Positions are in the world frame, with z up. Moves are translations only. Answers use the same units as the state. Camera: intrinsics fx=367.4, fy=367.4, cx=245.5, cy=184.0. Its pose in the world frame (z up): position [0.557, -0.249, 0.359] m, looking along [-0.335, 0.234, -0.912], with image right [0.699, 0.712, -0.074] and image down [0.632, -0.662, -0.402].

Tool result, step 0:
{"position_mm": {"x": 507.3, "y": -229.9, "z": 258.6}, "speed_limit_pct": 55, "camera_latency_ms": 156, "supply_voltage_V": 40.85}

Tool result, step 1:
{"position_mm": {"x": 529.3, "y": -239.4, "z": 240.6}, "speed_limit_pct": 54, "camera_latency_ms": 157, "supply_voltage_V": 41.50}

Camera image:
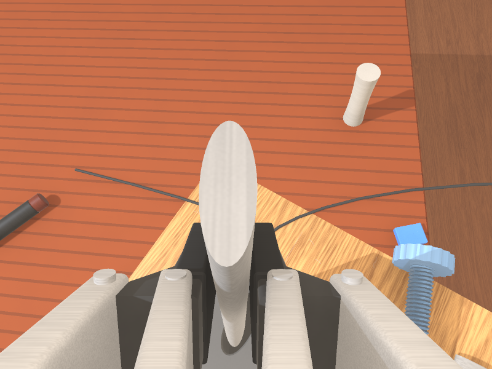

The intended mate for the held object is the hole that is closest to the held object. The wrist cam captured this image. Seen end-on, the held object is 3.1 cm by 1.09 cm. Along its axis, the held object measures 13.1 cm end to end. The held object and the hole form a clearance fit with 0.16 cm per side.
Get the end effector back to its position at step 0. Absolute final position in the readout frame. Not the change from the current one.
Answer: {"x": 507.3, "y": -229.9, "z": 258.6}

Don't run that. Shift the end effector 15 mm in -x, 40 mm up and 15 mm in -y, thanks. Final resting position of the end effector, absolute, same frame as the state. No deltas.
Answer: {"x": 514.3, "y": -254.4, "z": 280.6}

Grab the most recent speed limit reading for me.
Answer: 54%

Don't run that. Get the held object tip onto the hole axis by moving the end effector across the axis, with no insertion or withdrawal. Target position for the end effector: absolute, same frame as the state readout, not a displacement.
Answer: {"x": 532.9, "y": -238.5, "z": 240.6}
